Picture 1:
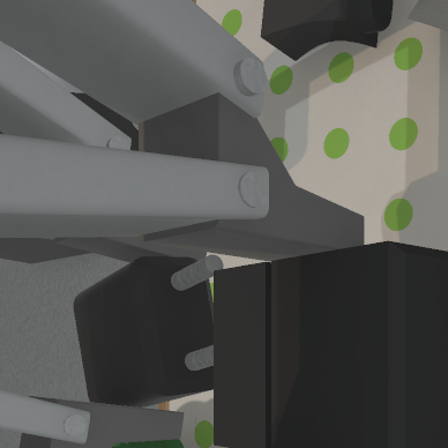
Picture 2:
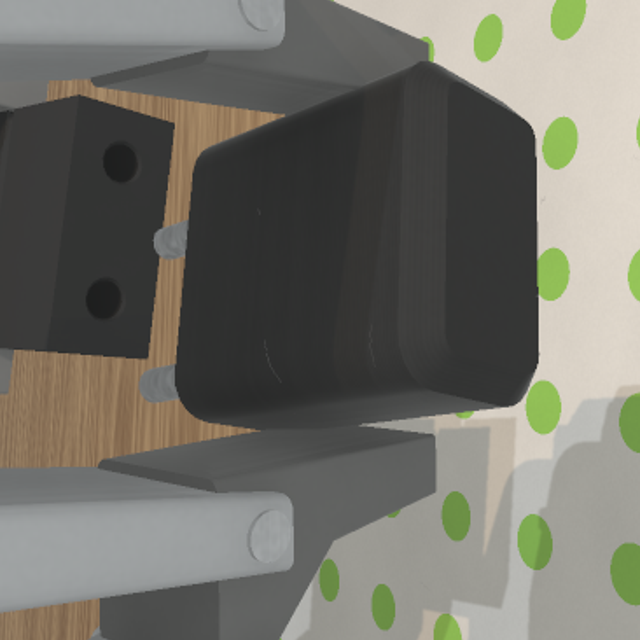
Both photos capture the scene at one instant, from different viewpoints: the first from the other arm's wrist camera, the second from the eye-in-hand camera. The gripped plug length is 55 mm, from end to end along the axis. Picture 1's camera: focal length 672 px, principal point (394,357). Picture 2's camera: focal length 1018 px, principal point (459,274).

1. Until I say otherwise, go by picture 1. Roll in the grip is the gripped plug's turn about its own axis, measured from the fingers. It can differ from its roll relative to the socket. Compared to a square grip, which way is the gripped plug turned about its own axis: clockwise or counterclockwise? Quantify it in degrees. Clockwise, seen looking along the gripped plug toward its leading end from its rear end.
clockwise, 14°
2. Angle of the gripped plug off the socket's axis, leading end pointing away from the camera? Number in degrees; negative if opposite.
1
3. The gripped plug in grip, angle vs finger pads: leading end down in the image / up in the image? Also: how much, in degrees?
up, 10°
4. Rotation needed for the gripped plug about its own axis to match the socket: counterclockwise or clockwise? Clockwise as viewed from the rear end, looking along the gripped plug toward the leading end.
counterclockwise
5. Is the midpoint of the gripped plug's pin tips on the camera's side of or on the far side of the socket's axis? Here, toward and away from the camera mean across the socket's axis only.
far side
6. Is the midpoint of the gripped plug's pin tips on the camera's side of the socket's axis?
no
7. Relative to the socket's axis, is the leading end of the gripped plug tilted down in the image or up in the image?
up
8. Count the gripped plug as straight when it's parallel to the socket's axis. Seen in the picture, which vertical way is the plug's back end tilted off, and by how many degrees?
Down, 10°
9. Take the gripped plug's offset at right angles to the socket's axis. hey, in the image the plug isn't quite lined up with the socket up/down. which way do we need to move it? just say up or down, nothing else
down
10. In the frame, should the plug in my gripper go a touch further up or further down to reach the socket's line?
down
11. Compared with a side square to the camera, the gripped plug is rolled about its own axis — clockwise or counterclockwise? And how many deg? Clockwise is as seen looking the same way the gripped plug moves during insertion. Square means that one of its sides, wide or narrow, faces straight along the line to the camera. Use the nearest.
counterclockwise, 17°
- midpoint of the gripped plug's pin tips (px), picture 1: (223,306)
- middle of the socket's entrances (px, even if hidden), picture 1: (246,357)
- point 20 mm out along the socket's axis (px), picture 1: (196,357)
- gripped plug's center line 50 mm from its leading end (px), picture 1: (122,347)
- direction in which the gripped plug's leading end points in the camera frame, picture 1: [0.71, -0.17, -0.68]
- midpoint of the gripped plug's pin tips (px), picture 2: (158,314)
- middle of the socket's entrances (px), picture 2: (114,230)
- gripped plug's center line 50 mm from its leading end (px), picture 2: (455,238)
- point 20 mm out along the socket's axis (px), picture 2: (204,225)
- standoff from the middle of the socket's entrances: 11 mm
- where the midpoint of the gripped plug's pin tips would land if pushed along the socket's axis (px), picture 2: (112,312)
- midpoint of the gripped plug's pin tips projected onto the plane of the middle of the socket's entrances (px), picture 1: (251,303)
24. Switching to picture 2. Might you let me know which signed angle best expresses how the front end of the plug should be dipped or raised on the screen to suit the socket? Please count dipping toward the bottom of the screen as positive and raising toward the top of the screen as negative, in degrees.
-10°
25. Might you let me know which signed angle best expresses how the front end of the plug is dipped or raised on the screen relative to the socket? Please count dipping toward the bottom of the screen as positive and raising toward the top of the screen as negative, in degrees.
+10°
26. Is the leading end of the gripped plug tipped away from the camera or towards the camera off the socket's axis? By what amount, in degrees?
towards, 1°
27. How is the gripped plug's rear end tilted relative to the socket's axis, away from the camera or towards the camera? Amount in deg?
away, 1°
